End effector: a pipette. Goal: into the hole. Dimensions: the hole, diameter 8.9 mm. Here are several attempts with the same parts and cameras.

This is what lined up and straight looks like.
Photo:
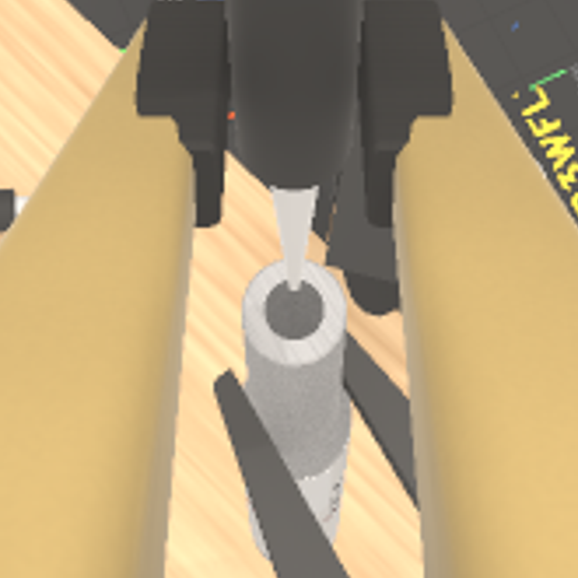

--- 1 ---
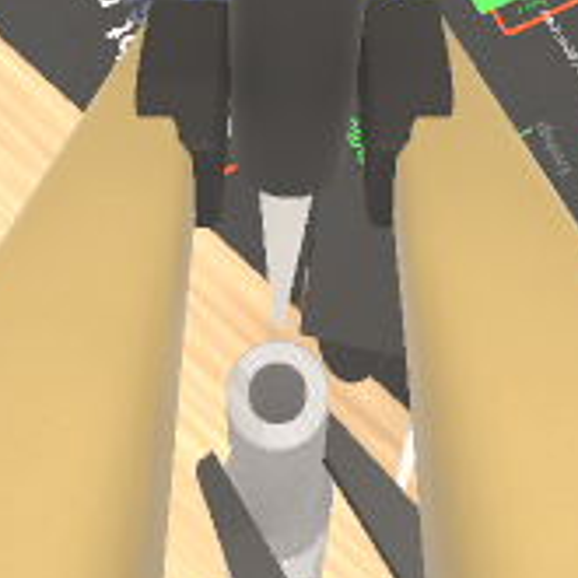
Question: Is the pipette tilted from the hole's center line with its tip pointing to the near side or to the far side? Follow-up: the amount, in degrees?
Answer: Near side, 3°
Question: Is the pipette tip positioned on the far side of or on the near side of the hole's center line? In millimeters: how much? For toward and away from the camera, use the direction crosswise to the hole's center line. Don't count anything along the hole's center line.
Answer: Far side, 2.5 mm
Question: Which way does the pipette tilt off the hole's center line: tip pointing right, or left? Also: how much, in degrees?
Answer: Left, 1°
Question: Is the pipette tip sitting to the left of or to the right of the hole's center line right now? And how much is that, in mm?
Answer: Left, 0.1 mm

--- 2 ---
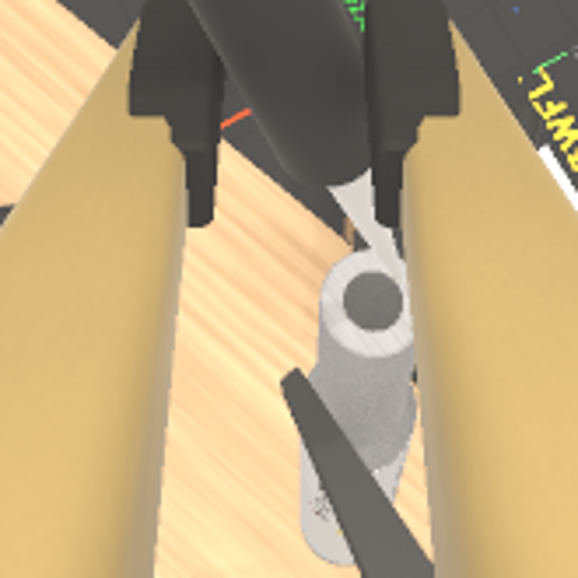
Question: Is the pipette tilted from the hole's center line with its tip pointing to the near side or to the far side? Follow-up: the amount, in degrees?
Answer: Far side, 3°
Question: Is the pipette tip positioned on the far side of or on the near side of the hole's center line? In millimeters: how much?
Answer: Far side, 0.8 mm
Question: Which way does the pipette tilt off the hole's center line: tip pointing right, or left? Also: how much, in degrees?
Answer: Right, 13°
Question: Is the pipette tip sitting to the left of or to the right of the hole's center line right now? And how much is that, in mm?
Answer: Right, 3.0 mm

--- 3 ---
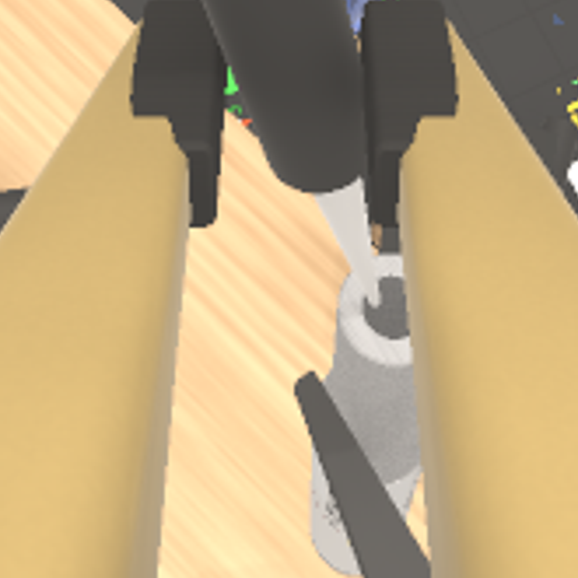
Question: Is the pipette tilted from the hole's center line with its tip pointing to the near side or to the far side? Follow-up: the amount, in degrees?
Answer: 0°
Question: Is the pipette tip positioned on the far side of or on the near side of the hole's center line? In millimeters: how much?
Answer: Near side, 0.7 mm
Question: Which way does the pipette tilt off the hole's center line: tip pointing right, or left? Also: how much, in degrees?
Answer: Right, 11°
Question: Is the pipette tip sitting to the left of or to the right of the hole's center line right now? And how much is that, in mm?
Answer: Left, 2.6 mm

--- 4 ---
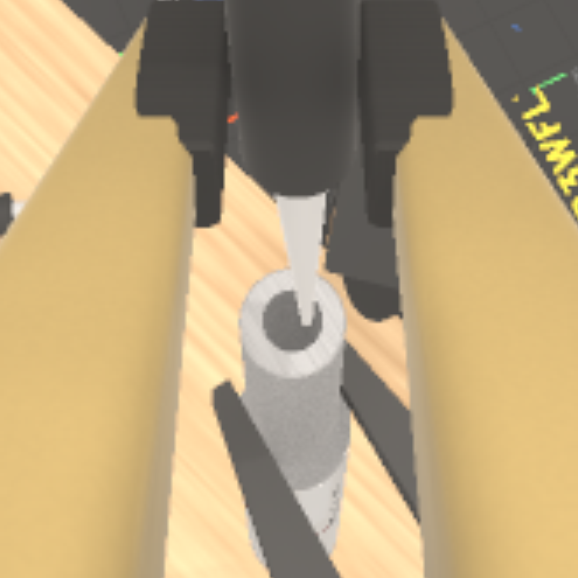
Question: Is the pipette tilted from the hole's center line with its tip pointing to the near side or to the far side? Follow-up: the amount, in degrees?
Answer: Near side, 5°
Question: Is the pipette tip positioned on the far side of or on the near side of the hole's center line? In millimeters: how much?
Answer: Near side, 3.0 mm
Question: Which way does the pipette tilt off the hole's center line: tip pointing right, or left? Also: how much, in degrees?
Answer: Right, 2°
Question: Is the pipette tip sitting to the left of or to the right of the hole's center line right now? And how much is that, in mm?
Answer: Right, 2.0 mm

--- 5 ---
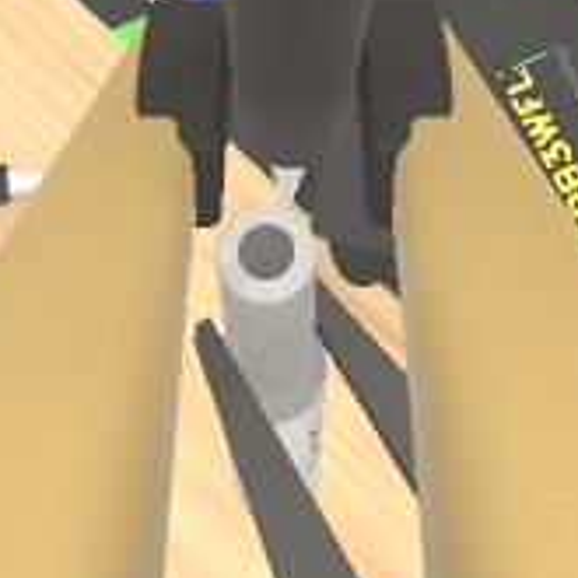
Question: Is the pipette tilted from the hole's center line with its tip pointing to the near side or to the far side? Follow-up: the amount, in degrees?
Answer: Far side, 12°
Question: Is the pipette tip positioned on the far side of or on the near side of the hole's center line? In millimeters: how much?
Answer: Far side, 2.5 mm
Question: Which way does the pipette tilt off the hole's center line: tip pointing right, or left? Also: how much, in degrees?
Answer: Left, 1°
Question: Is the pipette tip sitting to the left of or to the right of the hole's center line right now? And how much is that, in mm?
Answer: Right, 3.2 mm

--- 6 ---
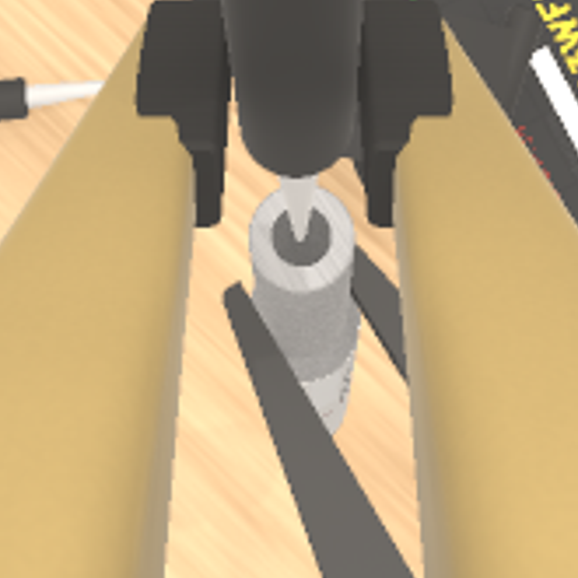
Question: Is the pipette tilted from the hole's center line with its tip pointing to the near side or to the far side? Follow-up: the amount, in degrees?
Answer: 0°
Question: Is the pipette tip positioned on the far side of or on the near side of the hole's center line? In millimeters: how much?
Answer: Near side, 0.1 mm
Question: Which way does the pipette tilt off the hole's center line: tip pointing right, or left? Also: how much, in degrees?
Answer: 0°
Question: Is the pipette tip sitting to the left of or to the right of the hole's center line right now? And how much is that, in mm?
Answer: Left, 0.2 mm

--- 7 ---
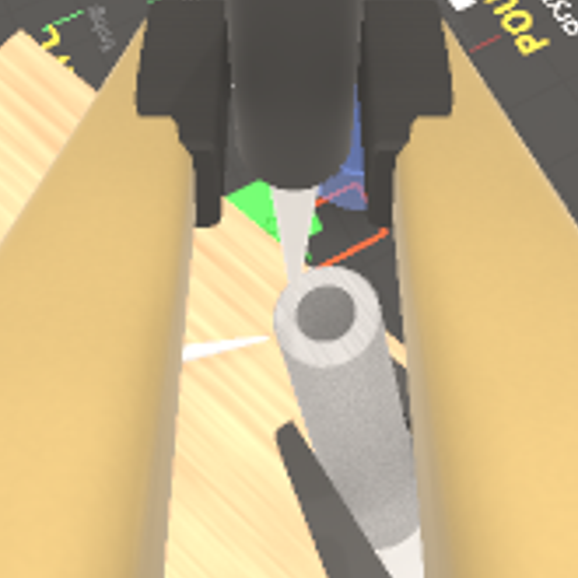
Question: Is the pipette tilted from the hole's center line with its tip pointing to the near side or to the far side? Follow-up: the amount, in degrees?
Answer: Far side, 13°
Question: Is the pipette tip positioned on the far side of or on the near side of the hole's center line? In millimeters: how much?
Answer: Far side, 1.1 mm
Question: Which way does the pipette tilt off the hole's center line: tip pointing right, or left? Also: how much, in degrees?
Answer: Left, 6°
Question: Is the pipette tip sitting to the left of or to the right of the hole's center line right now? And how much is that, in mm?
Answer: Left, 3.3 mm
